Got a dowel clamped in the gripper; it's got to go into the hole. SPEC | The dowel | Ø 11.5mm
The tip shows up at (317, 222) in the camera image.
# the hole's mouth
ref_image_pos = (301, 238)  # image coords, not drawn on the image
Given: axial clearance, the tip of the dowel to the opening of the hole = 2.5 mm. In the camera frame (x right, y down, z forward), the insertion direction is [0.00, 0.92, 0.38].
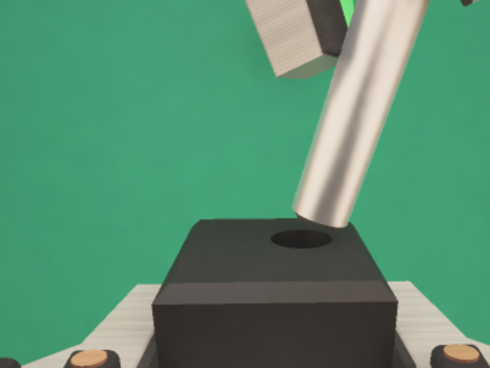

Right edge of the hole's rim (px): (332, 239)
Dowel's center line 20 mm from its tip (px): (352, 120)
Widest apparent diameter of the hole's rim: 61 px
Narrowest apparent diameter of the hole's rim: 19 px
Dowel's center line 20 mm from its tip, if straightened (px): (319, 115)
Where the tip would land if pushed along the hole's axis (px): (316, 234)

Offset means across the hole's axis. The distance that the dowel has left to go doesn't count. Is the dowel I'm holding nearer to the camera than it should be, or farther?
It's farther than it should be.

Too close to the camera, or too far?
Too far.

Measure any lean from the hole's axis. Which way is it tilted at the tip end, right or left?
left
